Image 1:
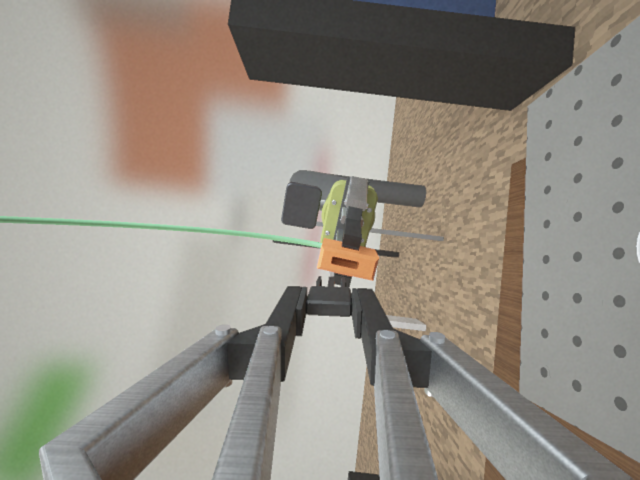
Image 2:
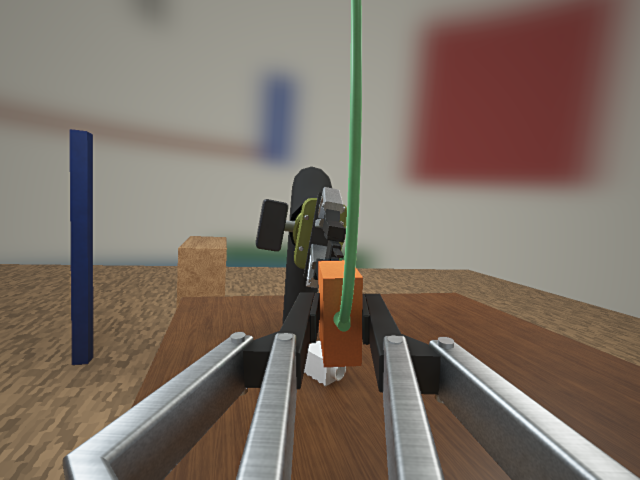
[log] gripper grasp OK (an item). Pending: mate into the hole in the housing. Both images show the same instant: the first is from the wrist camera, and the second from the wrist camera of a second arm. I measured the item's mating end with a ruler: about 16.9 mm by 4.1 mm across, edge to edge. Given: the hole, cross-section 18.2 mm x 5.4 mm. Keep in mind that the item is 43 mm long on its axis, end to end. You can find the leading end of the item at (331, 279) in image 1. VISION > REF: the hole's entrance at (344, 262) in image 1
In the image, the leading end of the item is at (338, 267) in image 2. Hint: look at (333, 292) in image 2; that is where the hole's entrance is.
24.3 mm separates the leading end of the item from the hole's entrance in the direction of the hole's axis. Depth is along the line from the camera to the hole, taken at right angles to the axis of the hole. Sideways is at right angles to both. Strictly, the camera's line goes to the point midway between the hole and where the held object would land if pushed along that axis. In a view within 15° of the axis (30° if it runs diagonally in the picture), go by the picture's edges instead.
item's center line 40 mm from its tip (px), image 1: (328, 306)
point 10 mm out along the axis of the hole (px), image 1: (345, 266)
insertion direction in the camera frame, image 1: [0.07, -0.17, 0.98]
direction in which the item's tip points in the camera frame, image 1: [0.07, -0.17, 0.98]
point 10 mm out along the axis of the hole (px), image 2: (331, 286)
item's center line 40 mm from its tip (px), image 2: (331, 253)
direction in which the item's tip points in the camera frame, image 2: [0.06, 0.16, -0.99]
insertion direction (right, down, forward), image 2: [0.06, 0.16, -0.99]
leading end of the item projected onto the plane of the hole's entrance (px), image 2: (344, 279)
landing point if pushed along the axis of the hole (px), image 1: (332, 268)
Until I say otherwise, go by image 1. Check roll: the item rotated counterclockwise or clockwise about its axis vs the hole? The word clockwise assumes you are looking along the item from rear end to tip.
counterclockwise
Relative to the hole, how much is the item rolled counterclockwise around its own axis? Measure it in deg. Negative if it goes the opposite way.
10.9
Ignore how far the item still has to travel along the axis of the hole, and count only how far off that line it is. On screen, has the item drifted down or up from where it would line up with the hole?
Down
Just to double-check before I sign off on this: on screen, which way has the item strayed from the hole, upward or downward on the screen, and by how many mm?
Downward, 4.0 mm
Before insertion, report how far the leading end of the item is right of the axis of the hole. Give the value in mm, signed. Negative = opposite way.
-7.9
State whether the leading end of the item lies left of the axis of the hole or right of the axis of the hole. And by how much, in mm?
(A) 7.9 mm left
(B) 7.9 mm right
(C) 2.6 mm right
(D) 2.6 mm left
A
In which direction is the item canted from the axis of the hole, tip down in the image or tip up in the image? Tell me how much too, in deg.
0.0°
